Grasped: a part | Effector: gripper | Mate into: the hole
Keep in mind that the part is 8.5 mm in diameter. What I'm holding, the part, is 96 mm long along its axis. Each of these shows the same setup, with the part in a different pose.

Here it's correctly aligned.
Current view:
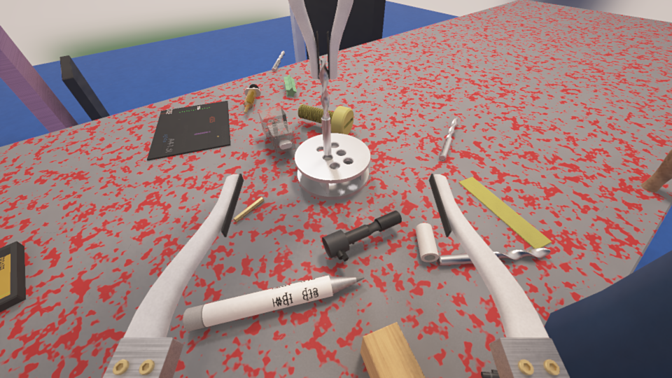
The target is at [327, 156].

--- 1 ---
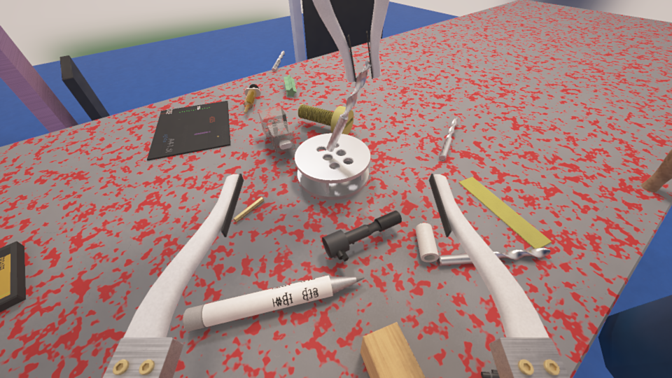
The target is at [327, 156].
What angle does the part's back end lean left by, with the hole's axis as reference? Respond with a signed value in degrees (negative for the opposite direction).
-21

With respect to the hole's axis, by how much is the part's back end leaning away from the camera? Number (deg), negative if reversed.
-3

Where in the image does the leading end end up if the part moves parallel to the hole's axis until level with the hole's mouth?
[329, 156]

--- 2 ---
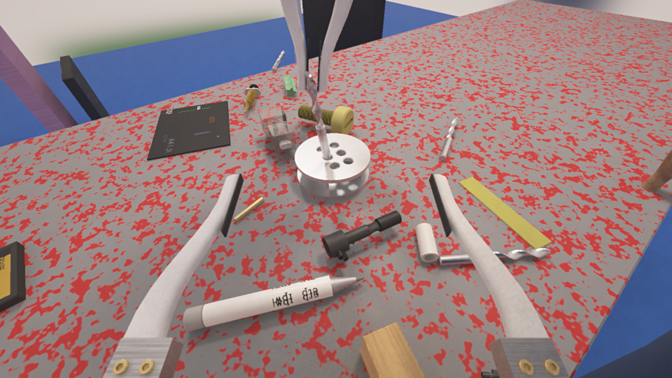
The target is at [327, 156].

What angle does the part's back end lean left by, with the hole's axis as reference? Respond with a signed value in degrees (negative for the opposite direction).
7

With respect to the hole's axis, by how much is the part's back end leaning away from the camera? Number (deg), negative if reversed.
-12

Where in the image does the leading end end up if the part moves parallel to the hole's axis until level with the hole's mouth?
[327, 160]

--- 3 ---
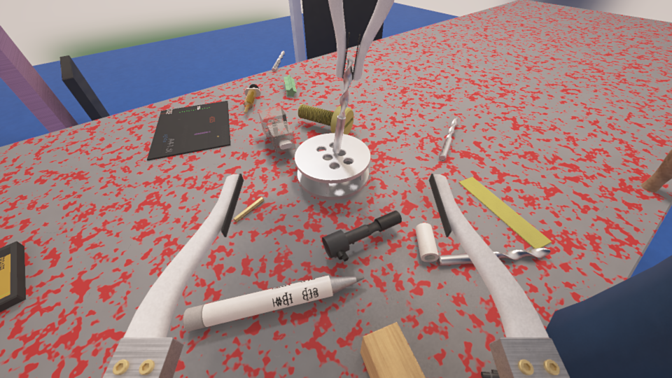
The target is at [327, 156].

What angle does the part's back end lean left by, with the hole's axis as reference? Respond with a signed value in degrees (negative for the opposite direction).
-8

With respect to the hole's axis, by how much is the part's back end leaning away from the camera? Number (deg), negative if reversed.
0

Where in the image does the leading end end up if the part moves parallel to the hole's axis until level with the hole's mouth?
[336, 153]

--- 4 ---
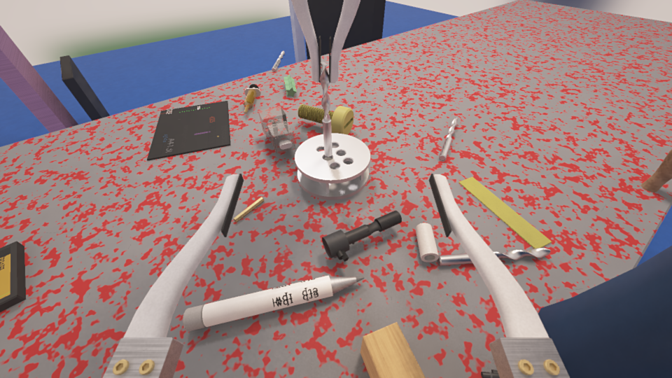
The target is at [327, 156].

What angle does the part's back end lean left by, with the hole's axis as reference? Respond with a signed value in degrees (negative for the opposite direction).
0

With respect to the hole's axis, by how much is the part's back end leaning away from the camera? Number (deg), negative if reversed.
-1

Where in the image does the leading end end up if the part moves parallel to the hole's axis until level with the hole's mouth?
[328, 155]

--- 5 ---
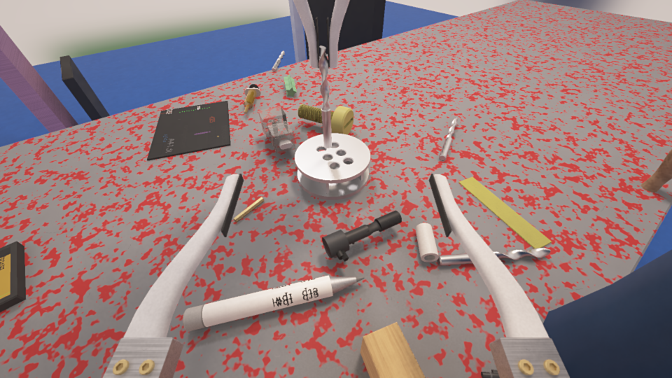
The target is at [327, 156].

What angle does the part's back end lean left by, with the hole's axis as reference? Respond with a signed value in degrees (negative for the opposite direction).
0

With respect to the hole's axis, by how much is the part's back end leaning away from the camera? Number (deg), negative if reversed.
0

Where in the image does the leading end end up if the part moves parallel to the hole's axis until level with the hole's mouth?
[328, 157]

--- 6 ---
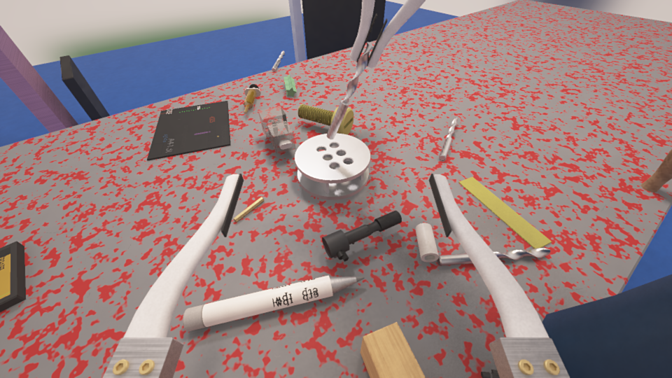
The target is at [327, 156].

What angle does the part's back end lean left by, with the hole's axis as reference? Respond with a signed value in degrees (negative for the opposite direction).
-21

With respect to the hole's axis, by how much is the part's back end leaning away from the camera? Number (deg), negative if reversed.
-4

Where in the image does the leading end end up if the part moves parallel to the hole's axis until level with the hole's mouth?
[330, 154]
